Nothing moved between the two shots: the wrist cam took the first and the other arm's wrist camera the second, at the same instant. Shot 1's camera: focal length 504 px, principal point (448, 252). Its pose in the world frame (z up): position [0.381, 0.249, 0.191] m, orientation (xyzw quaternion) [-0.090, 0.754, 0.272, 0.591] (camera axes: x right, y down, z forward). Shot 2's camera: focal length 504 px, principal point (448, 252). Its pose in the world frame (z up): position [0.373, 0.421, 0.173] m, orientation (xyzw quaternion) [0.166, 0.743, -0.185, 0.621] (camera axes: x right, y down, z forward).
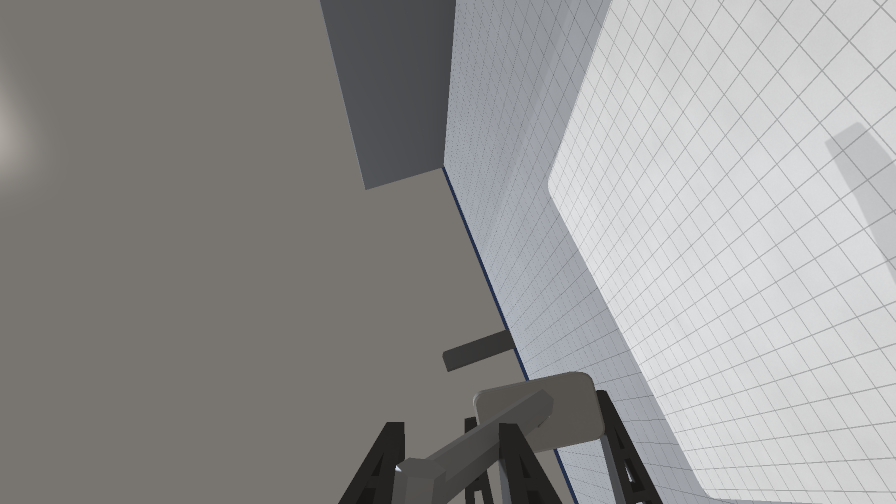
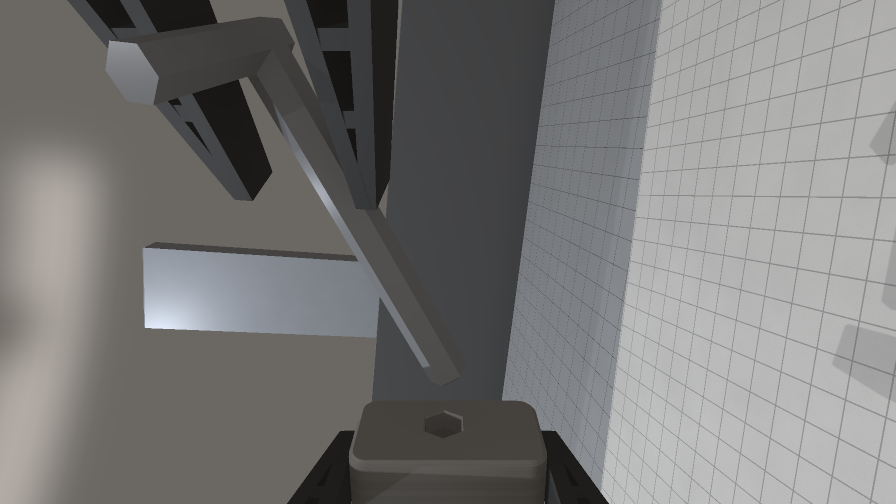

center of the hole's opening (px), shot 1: (535, 412)
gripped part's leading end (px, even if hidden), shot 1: (541, 402)
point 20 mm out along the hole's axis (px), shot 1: (543, 418)
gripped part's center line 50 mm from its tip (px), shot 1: (484, 444)
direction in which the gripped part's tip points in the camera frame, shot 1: [0.45, 0.05, 0.89]
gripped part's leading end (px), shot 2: (449, 373)
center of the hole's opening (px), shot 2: (443, 423)
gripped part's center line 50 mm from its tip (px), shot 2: (346, 195)
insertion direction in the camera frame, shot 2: [0.00, 0.95, 0.30]
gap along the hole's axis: 11 mm
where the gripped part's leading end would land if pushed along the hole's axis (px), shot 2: (449, 413)
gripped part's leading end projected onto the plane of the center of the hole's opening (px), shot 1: (536, 400)
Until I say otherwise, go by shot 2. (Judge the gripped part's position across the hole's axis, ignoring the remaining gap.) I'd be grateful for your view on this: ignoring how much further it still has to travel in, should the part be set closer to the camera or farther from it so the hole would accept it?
closer
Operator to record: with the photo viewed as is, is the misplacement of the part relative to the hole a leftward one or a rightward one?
Rightward
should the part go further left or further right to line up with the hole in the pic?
further left
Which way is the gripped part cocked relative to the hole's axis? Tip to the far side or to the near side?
far side
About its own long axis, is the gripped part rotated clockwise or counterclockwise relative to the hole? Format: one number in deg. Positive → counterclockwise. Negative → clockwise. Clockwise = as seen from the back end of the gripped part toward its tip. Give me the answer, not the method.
-22
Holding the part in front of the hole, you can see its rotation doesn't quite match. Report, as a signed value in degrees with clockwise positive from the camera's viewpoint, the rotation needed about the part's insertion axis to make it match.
-22 degrees
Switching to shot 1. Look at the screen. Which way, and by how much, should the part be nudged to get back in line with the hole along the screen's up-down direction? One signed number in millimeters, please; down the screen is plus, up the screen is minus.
+4 mm
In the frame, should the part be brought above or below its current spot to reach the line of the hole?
Below
